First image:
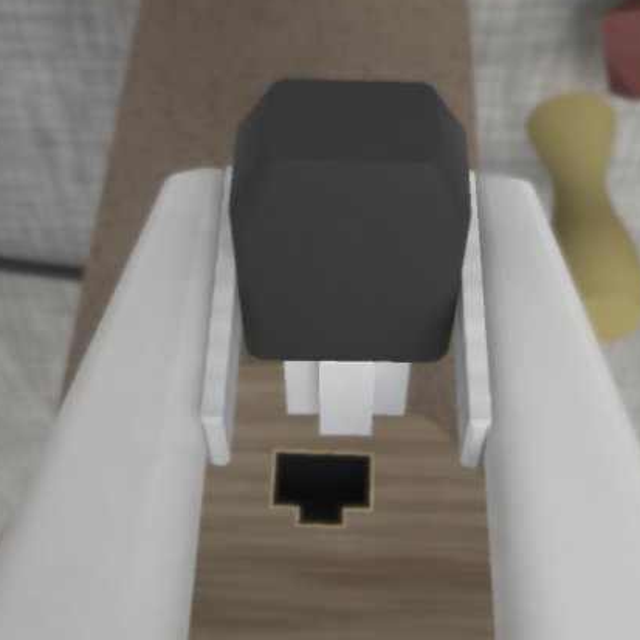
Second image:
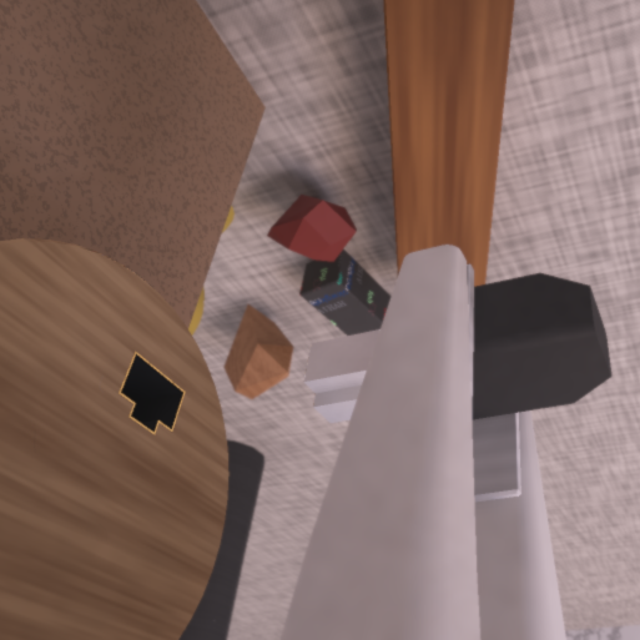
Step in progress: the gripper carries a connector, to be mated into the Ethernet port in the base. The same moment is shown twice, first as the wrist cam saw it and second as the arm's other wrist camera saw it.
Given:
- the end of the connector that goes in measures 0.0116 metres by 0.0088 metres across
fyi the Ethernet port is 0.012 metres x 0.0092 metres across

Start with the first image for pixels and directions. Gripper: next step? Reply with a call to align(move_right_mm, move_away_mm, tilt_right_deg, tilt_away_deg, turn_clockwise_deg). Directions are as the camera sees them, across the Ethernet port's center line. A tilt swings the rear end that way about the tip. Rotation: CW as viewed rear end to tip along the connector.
align(-1.8, 2.3, 2, 0, 0)
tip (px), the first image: (346, 385)
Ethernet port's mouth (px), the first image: (322, 480)
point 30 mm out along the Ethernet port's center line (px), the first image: (331, 362)
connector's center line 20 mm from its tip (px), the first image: (348, 279)
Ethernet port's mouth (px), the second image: (154, 392)
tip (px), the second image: (326, 382)
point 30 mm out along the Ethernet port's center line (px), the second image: (325, 363)
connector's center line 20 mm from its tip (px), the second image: (451, 359)
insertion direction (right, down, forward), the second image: [-0.96, 0.17, 0.22]
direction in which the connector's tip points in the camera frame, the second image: [-0.95, 0.19, 0.24]
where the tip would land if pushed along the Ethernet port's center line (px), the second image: (156, 410)
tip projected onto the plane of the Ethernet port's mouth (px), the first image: (335, 499)
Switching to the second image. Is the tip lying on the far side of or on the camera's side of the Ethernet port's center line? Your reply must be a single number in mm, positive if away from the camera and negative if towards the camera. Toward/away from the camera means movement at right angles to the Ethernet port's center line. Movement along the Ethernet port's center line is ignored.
0
